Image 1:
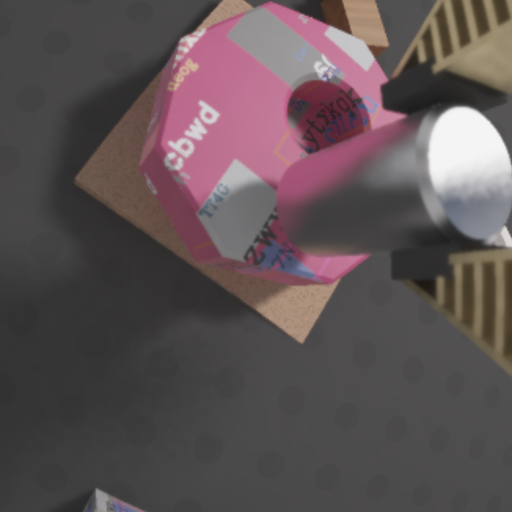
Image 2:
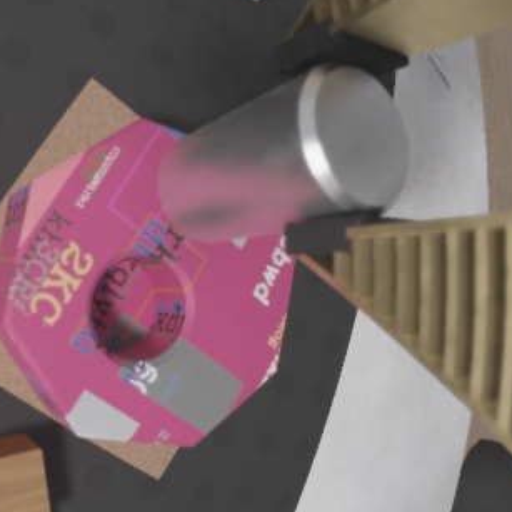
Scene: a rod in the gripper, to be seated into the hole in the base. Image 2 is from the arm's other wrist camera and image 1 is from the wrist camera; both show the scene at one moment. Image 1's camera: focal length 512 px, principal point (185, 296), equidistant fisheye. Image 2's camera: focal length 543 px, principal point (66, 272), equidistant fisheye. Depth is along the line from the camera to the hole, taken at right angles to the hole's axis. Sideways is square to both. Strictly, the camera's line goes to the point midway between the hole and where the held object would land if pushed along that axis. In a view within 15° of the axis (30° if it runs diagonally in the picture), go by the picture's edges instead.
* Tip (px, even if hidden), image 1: (318, 206)
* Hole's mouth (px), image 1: (329, 119)
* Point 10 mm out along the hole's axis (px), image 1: (344, 110)
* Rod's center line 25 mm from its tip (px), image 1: (367, 195)
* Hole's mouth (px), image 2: (143, 309)
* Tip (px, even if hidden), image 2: (203, 189)
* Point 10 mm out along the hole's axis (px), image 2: (159, 311)
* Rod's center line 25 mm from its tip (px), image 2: (254, 172)
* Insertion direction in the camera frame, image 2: [-0.32, 0.00, 0.95]
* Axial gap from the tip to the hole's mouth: 12.3 mm
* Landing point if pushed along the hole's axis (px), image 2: (181, 194)
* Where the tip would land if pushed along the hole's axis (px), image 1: (299, 212)
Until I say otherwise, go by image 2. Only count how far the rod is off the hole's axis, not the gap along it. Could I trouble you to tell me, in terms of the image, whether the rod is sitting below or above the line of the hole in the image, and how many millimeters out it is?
Above, 33.2 mm
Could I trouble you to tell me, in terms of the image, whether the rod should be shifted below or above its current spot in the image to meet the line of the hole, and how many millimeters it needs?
Below, 33.2 mm
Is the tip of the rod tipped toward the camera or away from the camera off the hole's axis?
Away
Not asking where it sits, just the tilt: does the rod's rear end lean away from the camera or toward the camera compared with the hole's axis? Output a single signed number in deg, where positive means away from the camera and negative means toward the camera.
-2
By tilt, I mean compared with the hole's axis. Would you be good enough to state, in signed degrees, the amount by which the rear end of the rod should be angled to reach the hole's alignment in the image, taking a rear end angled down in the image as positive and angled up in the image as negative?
+2°
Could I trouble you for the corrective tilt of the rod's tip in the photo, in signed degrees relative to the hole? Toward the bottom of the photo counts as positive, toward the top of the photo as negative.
-2°
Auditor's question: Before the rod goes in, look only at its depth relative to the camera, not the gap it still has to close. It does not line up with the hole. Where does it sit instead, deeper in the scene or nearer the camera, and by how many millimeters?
Deeper in the scene, 16.2 mm
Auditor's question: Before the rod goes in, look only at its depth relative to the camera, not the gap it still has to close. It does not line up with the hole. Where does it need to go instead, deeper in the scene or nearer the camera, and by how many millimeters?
Nearer the camera, 16.2 mm
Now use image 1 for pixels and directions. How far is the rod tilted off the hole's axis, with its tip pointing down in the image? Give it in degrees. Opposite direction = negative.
-3
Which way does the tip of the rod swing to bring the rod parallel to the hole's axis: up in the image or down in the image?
Down
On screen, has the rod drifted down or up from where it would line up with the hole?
Down
